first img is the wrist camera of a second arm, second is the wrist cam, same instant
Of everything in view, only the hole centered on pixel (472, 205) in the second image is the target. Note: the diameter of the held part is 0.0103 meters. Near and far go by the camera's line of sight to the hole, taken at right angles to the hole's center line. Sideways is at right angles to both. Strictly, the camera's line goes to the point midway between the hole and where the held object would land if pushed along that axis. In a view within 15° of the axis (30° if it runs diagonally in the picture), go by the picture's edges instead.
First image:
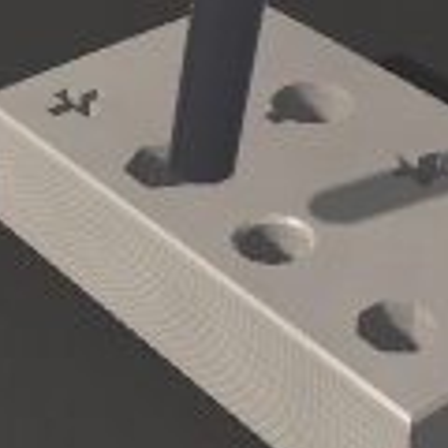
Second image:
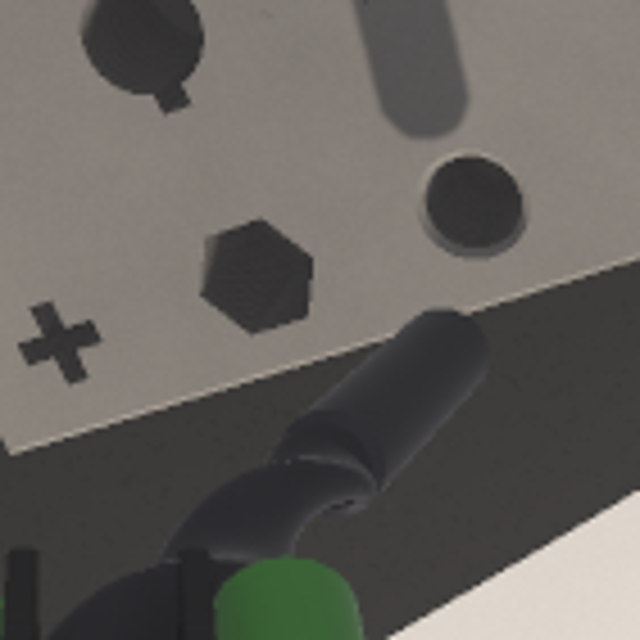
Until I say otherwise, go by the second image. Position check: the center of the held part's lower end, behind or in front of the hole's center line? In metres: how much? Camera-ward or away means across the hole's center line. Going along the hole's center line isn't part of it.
0.011 m behind
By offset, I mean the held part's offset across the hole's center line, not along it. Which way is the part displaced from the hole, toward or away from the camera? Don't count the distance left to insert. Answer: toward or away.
away
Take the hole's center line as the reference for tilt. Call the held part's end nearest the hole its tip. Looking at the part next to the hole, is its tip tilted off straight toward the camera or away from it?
Its tip is tilted off away from the camera.
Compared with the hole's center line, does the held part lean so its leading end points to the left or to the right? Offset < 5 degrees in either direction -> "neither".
Right
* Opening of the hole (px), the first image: (273, 238)
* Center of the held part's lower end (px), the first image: (200, 172)
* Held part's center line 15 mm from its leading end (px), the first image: (214, 83)
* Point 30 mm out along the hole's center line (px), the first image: (275, 76)
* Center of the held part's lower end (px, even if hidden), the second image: (446, 351)
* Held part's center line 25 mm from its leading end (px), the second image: (386, 409)
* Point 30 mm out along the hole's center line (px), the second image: (418, 307)
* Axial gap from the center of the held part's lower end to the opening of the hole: 0.015 m
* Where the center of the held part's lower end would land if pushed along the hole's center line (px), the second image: (471, 298)
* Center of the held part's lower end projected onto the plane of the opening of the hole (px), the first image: (203, 251)
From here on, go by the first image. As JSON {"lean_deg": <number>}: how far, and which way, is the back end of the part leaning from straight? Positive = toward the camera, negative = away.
{"lean_deg": -5}
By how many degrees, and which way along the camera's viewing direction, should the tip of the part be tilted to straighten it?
5° away from the camera
